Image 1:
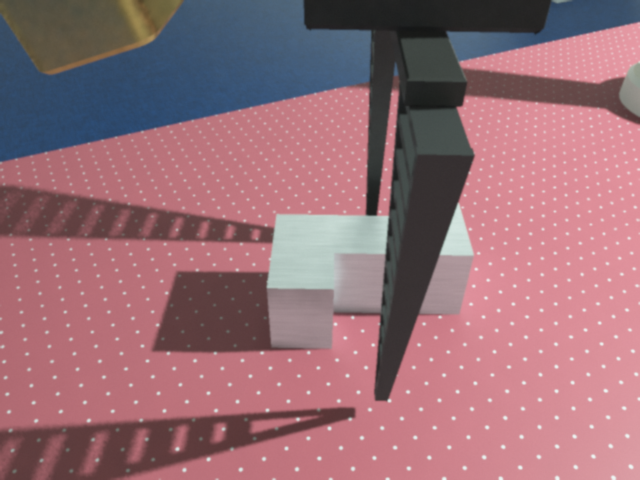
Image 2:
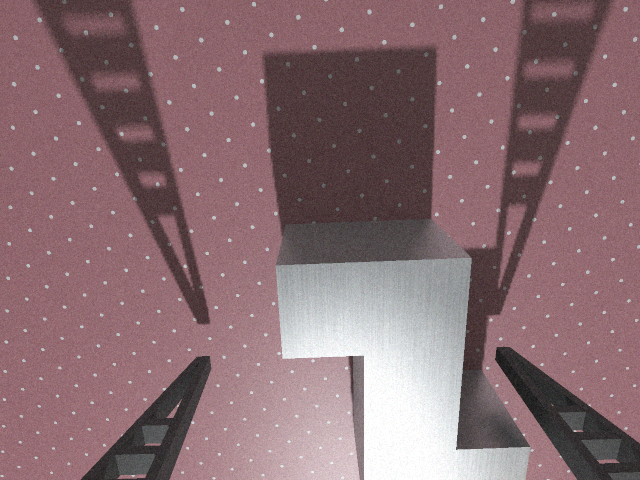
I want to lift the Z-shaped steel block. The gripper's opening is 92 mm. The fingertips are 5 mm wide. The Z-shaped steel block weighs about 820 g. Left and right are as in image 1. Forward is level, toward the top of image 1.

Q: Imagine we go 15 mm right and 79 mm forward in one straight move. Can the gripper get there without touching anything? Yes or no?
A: No
